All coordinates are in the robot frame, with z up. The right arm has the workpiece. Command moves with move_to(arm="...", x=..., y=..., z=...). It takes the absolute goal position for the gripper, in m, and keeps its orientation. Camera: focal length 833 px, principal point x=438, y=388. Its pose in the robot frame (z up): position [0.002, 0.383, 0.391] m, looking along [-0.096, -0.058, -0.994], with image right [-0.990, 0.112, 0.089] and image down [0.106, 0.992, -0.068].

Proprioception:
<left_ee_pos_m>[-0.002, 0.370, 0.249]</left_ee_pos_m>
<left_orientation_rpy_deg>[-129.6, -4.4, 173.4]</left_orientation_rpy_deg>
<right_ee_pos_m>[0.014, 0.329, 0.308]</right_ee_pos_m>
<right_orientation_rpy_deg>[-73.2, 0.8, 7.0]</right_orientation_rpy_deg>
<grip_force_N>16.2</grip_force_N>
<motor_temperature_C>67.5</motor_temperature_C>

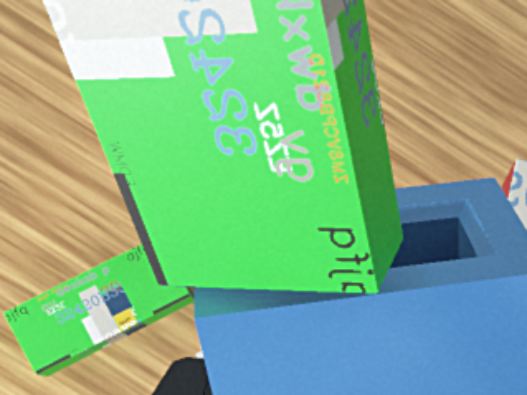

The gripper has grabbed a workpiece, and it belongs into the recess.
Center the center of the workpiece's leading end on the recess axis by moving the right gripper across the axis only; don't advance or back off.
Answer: move_to(arm="right", x=0.003, y=0.323, z=0.302)
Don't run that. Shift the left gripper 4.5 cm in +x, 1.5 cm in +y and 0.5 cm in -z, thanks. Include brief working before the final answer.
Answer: Now at [-0.002, 0.370, 0.249]
Move by [0.045, 0.015, -0.005]
x: -0.002 + 0.045 = 0.043
y: 0.370 + 0.015 = 0.385
z: 0.249 - 0.005 = 0.244
=> move_to(arm="left", x=0.043, y=0.385, z=0.244)
